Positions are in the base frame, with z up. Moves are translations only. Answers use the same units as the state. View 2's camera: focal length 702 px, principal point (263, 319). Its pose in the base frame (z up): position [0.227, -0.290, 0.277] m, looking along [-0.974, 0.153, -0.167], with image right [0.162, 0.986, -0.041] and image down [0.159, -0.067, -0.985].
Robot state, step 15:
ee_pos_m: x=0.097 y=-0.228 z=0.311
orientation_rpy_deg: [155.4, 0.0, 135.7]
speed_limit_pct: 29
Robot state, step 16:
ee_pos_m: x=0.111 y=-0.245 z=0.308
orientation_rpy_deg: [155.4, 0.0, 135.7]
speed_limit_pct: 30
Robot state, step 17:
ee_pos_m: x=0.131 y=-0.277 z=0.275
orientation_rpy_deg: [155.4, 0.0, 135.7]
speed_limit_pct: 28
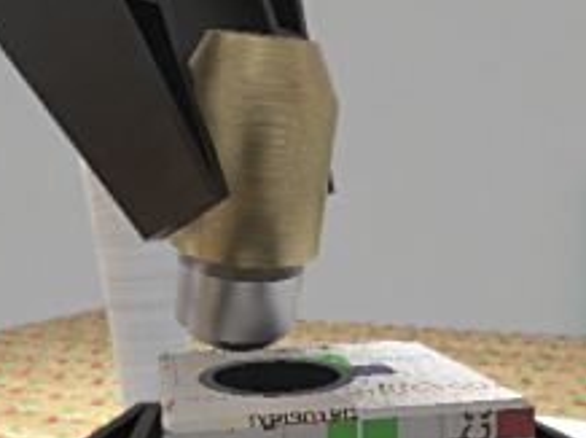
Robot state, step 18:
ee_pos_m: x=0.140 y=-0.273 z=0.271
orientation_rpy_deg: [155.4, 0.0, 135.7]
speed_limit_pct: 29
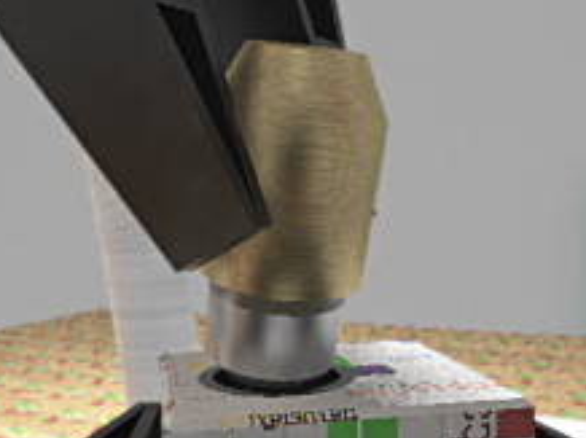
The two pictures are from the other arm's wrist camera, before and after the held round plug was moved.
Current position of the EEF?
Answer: x=0.140 y=-0.273 z=0.271
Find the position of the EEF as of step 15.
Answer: x=0.097 y=-0.228 z=0.311
